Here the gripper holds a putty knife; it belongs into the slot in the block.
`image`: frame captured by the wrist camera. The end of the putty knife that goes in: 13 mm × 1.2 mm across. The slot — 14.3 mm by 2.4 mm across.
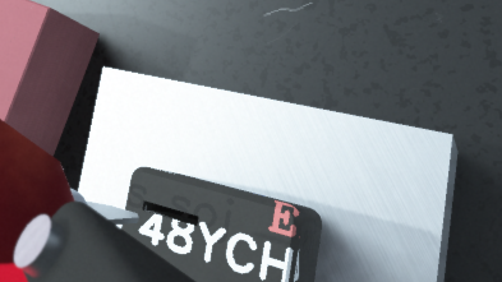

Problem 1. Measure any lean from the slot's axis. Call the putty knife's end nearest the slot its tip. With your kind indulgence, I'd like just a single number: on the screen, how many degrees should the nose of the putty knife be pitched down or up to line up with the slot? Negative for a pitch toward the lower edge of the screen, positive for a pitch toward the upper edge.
-3°
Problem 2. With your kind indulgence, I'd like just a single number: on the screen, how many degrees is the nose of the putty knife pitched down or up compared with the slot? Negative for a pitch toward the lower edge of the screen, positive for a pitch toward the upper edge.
+3°
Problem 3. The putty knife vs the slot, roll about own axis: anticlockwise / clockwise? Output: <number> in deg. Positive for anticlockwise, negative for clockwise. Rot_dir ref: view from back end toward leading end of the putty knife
0
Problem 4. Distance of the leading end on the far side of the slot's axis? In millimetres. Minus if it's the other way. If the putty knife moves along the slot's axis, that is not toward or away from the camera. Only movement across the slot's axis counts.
+2.0
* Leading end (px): (123, 210)
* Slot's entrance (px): (169, 213)
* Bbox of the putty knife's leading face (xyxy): [110, 205, 137, 216]
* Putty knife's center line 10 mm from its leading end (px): (106, 211)
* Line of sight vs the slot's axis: 17°
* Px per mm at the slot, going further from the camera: 3.9
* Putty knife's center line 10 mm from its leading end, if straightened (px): (107, 209)
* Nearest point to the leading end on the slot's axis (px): (132, 210)
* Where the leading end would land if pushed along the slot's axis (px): (162, 213)
